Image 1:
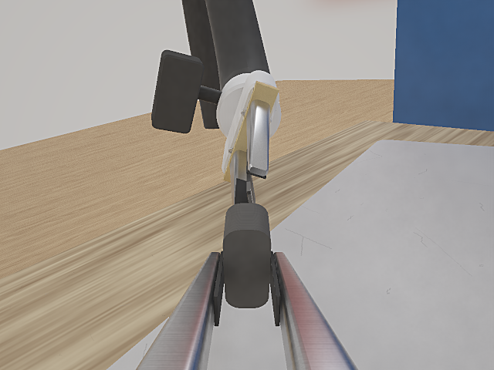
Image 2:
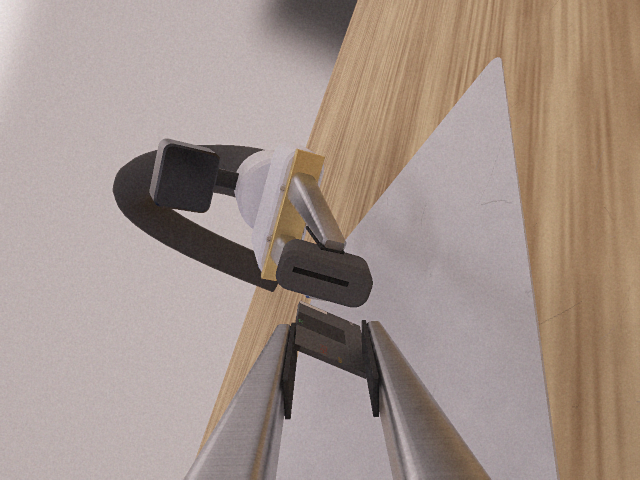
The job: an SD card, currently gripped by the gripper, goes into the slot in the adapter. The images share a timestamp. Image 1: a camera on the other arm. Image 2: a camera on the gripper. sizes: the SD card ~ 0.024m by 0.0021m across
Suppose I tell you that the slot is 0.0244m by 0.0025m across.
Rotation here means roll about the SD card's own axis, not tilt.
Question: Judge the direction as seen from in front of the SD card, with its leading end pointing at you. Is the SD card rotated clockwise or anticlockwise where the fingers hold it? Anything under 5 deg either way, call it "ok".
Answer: Anticlockwise
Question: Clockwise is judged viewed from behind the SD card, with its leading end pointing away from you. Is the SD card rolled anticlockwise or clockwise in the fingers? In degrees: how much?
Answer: Clockwise, 27 deg
